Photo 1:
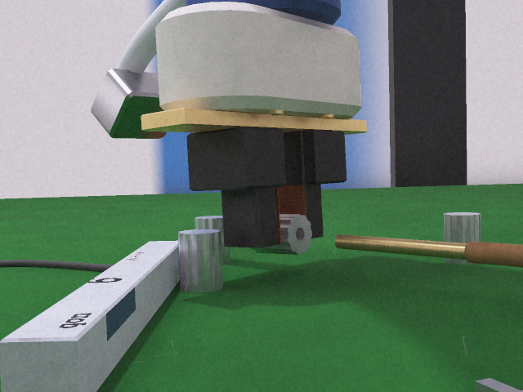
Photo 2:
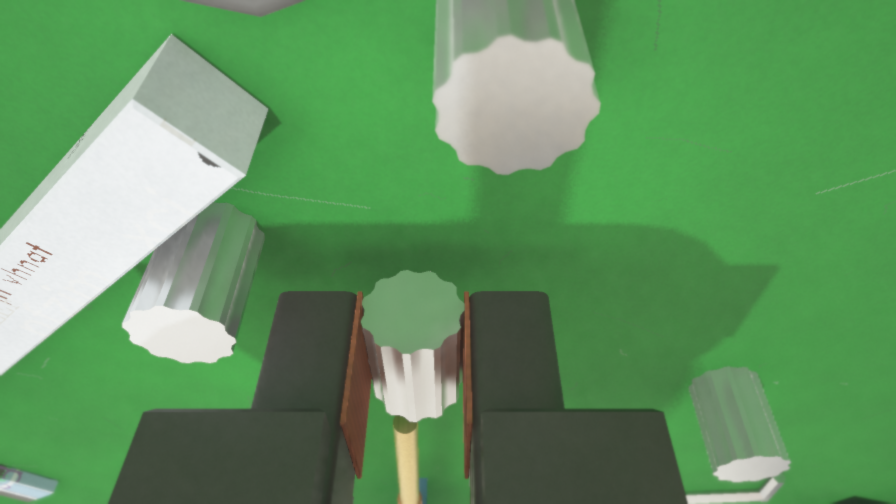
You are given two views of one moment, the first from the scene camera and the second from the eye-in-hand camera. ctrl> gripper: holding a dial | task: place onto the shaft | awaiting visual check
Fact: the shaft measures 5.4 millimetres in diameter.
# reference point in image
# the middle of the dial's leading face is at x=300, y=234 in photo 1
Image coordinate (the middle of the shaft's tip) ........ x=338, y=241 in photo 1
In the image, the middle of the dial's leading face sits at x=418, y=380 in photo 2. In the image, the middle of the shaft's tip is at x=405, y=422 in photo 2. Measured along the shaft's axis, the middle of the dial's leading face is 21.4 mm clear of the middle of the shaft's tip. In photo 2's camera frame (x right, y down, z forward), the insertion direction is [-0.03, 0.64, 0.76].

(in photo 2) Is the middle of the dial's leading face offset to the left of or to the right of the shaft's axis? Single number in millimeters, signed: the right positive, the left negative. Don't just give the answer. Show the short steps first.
Leading end at x=418, y=380, shaft at x=405, y=422
Gap along the axis ≈ 21.4 mm
Pushed straight on, it lands at x=418, y=427
Its miss has a component of 13.4 px to the right
Scale that way ≈ 4.63 px/mm
Offset = 13.4 / 4.63 = 2.9 mm
Final answer: +2.9
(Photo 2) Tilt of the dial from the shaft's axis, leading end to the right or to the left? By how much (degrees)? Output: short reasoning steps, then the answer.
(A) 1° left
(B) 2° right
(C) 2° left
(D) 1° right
Leading end at x=418, y=380
20 mm back along its center line: x=413, y=317
If it were straight, that would be at x=417, y=321
The difference has a component of 3.8 px to the left
At about 6.18 px/mm, that's 3.8 / 6.18 = 0.6 mm
Its tail end leans asin(0.6 / 20) = 2° that way, so its leading end points to the right
Final answer: B
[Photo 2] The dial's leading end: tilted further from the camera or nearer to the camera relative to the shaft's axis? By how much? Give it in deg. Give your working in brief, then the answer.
Leading end at x=418, y=380
20 mm back along its center line: x=413, y=317
If it were straight, that would be at x=417, y=321
The difference has a component of 4.2 px further from the camera
At about 5.17 px/mm, that's 4.2 / 5.17 = 0.8 mm
Its tail end leans asin(0.8 / 20) = 2° that way, so its leading end points nearer to the camera
Final answer: 2° nearer
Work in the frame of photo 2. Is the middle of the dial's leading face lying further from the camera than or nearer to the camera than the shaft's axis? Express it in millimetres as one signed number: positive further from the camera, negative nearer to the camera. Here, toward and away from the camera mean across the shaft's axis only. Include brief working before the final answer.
Photo 2: leading end at x=418, y=380, shaft at x=405, y=422
Photo 1: leading end at x=300, y=234, shaft at x=338, y=241
Let g be the gap along the axis, d the offset away from photo 2's camera, and s the offset to the right in photo 2
s ≈ 2.9 mm
In photo 2 it looks 7.3 mm out along the axis: 0.41 g + 0.91 d - 0.02 s = 7.3
In photo 1 it looks 15.8 mm out along the axis: 0.81 g - 0.04 d - 0.58 s = 15.8
Solving: g = 21.5 mm, d = -1.6 mm
Final answer: -1.6
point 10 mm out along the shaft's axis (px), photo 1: x=318, y=239
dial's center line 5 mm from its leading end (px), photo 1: x=290, y=234
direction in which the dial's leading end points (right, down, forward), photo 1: [0.76, -0.02, -0.65]
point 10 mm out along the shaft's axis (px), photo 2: x=404, y=401
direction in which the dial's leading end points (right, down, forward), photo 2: [0.00, 0.67, 0.74]
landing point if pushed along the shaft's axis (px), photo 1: x=343, y=237
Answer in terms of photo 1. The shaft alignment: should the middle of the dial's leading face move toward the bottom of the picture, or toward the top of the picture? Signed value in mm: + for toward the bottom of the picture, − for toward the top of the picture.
+1.6
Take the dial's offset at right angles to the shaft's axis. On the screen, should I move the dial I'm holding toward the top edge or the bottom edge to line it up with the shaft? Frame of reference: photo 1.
bottom
